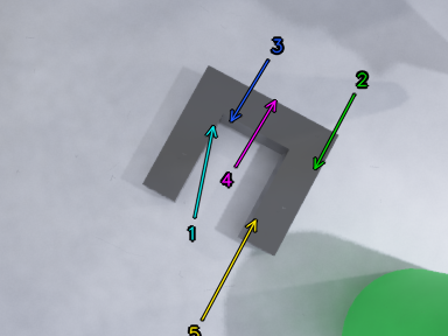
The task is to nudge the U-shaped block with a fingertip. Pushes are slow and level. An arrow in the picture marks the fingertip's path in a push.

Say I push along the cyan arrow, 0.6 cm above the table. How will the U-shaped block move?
It slides, and turns clockwise by about 20° (seen from above).
